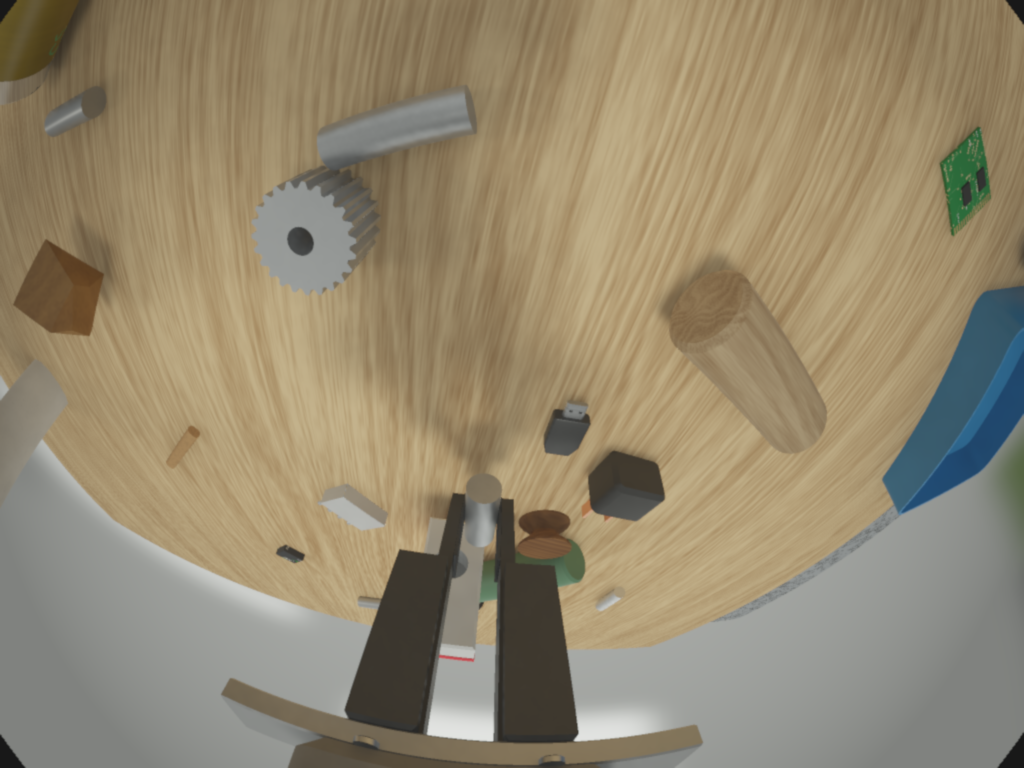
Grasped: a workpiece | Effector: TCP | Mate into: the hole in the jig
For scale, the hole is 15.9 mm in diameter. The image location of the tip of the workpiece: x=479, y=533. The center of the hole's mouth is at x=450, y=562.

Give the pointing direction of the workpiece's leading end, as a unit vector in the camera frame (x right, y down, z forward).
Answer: [-0.11, 0.74, 0.66]
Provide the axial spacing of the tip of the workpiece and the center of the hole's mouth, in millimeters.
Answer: 21 mm
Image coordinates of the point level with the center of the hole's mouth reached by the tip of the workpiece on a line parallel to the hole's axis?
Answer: x=477, y=551
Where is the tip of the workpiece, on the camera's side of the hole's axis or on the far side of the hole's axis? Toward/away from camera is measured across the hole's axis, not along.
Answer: far side
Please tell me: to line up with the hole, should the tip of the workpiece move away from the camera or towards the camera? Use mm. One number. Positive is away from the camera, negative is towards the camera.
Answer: -6
